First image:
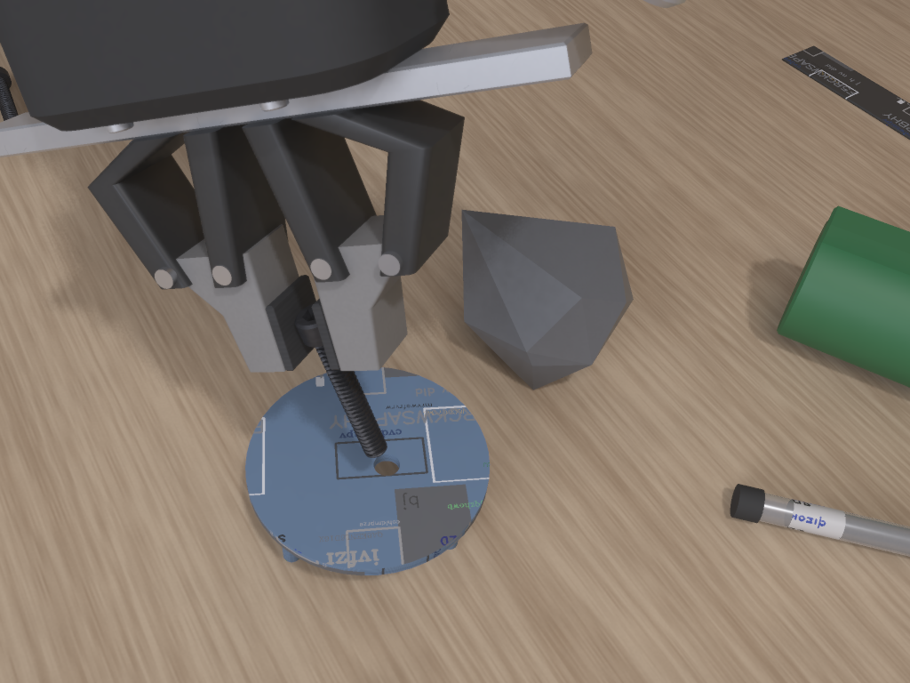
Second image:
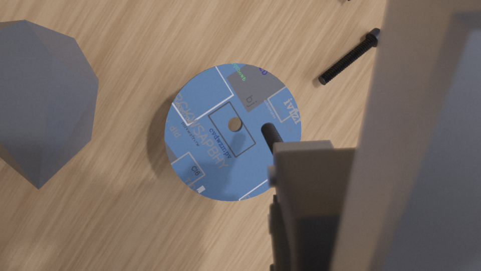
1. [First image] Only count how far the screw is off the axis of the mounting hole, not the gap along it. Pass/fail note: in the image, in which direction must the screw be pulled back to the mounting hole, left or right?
Right
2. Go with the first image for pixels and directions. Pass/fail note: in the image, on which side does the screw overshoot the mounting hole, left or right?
Left
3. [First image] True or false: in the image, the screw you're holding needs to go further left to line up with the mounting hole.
False
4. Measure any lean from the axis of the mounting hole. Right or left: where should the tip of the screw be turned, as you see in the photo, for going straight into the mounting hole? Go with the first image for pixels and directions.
left
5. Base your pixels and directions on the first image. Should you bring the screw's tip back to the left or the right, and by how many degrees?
The left, 19°
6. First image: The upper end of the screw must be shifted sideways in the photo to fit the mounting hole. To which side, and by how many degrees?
Right, 19°
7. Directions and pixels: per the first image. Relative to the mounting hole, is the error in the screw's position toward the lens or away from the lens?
Toward the lens
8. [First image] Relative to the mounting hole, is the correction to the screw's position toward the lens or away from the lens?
Away from the lens
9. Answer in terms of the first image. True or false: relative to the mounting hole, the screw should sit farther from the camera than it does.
True
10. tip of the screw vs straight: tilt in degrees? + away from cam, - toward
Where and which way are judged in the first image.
-11°
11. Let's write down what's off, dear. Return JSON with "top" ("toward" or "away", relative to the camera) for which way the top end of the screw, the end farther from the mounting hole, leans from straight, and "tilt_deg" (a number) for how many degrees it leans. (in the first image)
{"top": "away", "tilt_deg": 11}
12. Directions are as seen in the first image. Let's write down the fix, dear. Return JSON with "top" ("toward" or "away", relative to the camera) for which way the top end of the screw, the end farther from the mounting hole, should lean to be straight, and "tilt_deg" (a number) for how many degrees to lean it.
{"top": "toward", "tilt_deg": 11}
